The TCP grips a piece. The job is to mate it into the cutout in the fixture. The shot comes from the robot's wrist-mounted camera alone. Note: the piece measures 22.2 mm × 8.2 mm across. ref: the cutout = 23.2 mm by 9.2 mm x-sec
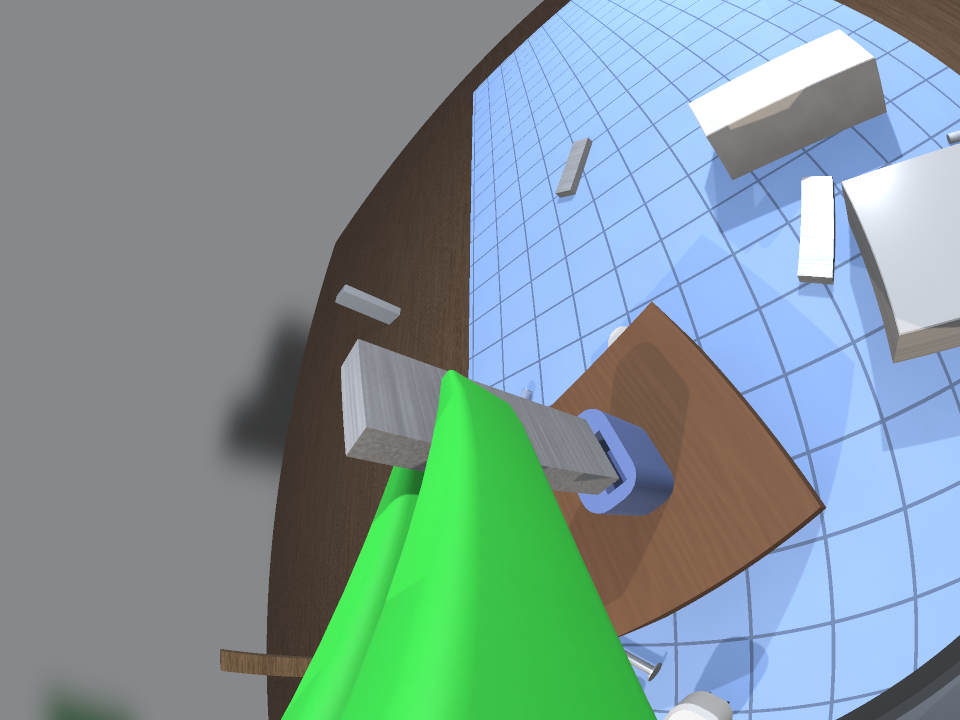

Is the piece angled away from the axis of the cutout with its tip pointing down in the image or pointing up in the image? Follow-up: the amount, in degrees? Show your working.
Tip at (592, 456)
50 mm back along its center line: (456, 422)
If it were straight, that would be at (454, 418)
The difference has a component of 4.0 px down in the image
At about 4.73 px/mm, that's 4.0 / 4.73 = 0.8 mm
Its tail end leans asin(0.8 / 50) = 1° that way, so its tip points up in the image
Answer: 1° up
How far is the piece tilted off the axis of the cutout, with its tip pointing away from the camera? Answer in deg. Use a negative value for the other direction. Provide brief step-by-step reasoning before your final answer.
Tip at (592, 456)
50 mm back along its center line: (456, 422)
If it were straight, that would be at (454, 418)
The difference has a component of 3.0 px closer to the camera
At about 2.61 px/mm, that's 3.0 / 2.61 = 1.1 mm
Its tail end leans asin(1.1 / 50) = 1° that way, so its tip points farther from the camera
Answer: 1
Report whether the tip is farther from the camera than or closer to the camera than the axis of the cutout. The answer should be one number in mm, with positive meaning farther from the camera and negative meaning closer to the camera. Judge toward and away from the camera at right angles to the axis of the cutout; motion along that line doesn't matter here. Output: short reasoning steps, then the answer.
Tip at (592, 456), cutout at (603, 461)
Gap along the axis ≈ 26.3 mm
Pushed straight in, it lands at (634, 466)
Its miss has a component of 31.4 px closer to the camera
Scale that way ≈ 2.33 px/mm
Offset = 31.4 / 2.33 = 13.5 mm
Answer: -13.5
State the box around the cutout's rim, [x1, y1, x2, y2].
[582, 430, 627, 494]
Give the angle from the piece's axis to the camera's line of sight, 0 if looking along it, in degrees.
35
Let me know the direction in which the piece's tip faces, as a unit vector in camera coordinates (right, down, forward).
[0.75, 0.30, 0.58]
